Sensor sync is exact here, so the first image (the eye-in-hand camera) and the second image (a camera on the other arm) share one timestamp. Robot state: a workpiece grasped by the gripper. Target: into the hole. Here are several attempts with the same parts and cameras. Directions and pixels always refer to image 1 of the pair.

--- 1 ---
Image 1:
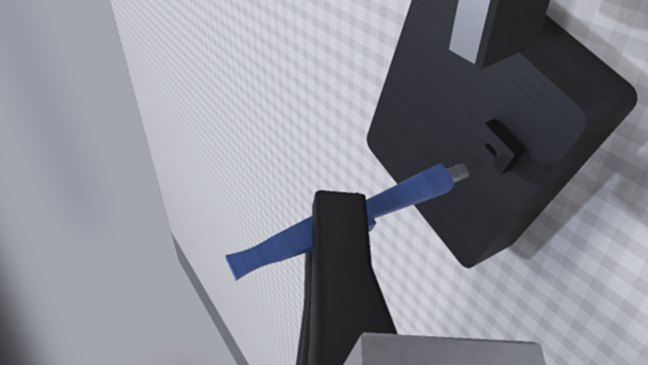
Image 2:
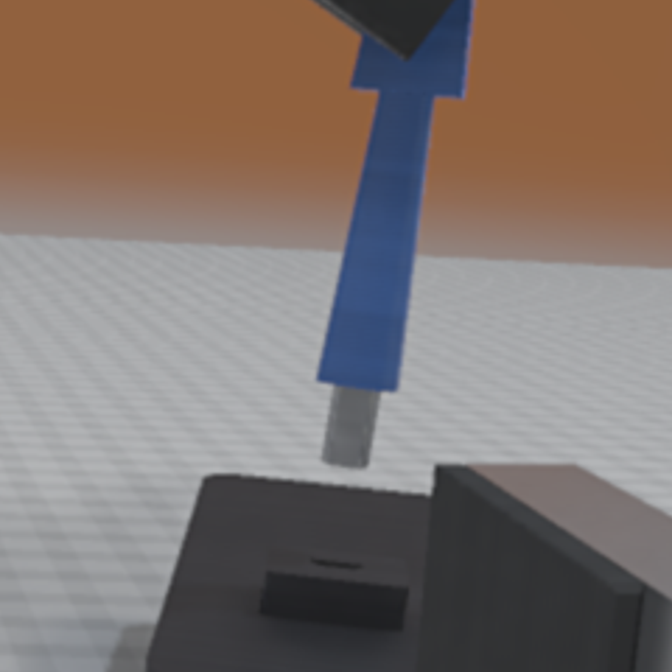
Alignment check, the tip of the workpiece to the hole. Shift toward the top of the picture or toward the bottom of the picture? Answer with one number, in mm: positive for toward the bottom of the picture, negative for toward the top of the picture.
-2
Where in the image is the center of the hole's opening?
[491, 149]
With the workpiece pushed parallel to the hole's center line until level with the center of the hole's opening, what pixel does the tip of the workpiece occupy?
[487, 159]

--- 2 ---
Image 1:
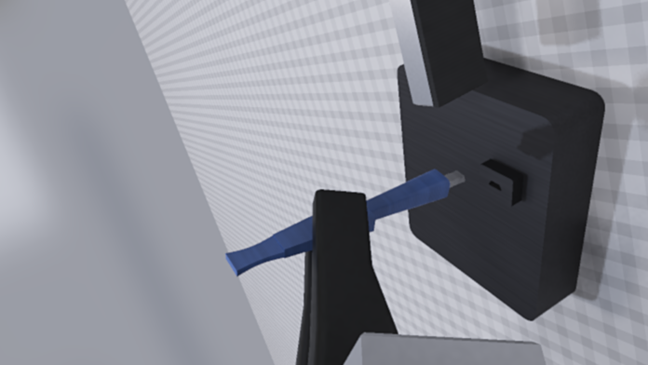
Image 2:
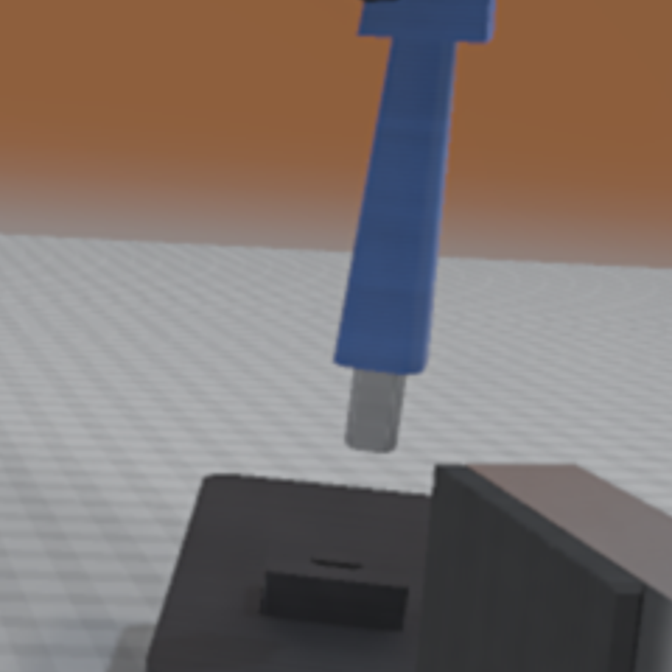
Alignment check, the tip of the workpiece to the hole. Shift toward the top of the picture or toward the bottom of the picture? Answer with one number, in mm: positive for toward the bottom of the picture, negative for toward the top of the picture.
8
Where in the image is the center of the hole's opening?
[495, 185]
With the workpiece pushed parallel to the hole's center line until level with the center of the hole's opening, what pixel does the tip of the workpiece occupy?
[493, 157]
